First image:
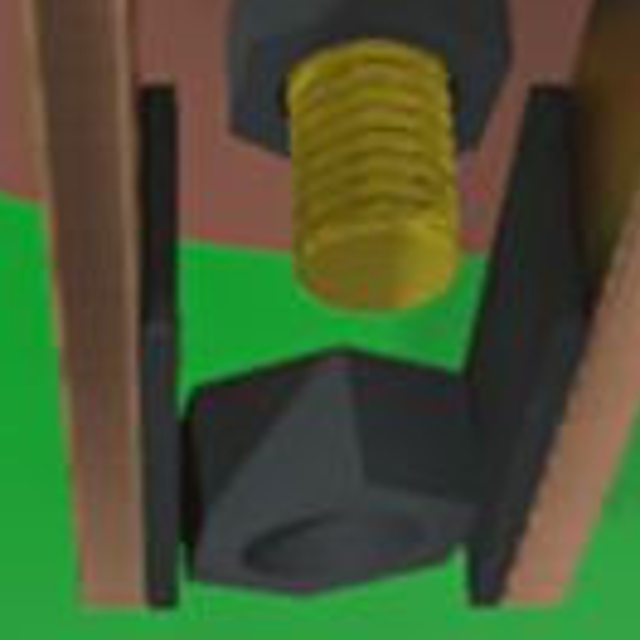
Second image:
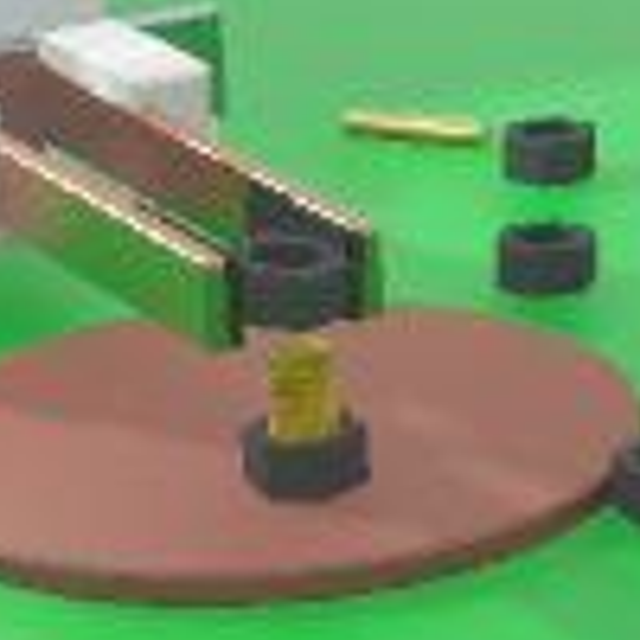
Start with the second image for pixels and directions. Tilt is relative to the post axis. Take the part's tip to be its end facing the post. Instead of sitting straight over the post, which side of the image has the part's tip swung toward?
Left
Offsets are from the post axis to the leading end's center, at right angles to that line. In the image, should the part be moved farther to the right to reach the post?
Yes
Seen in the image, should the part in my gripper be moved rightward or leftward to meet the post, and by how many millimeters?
Rightward, 2.0 mm
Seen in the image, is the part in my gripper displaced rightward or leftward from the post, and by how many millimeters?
Leftward, 2.0 mm
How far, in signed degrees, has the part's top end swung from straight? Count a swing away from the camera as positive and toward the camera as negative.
-1.9°
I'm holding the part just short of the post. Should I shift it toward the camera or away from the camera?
I should shift it away from the camera.
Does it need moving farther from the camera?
Yes.
